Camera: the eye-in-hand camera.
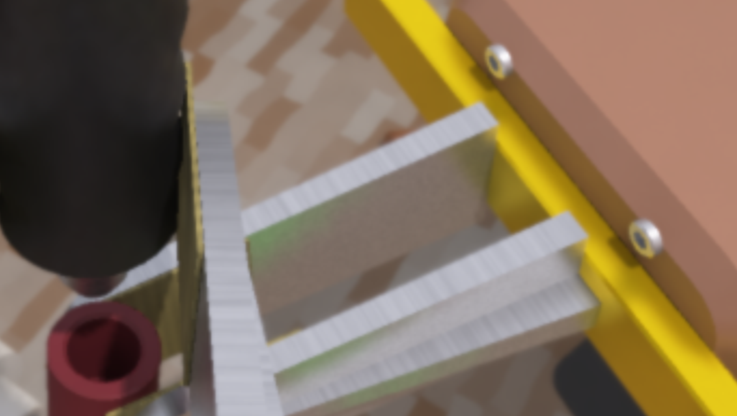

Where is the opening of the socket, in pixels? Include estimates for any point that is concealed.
(104, 347)

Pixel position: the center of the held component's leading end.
(93, 277)

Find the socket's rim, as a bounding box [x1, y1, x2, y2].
[66, 315, 141, 379]

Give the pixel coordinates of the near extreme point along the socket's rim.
(103, 379)

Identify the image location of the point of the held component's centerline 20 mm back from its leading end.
(88, 177)

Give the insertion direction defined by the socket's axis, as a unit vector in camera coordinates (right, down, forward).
[-0.01, 0.66, 0.75]

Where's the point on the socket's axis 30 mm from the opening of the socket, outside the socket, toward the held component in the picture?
(108, 203)

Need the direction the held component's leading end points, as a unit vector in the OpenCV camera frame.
[0.04, 0.66, 0.75]

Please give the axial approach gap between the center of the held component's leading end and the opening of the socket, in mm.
9

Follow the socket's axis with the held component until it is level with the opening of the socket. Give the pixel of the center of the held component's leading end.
(92, 317)

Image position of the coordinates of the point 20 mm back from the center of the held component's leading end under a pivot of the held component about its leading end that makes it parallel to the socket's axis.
(95, 177)

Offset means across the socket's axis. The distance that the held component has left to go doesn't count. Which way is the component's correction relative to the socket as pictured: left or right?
Right

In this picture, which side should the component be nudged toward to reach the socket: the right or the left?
It should be nudged toward the right.

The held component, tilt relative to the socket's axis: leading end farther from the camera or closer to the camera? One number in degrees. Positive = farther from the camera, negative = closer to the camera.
0

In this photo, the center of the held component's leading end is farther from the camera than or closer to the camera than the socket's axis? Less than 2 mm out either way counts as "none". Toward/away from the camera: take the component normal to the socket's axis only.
farther

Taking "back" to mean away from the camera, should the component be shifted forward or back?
forward

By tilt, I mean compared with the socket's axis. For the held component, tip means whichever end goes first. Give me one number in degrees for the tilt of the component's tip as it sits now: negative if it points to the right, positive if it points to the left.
-3°

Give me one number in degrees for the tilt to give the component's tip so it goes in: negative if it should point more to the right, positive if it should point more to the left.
+3°

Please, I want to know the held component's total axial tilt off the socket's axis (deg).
3
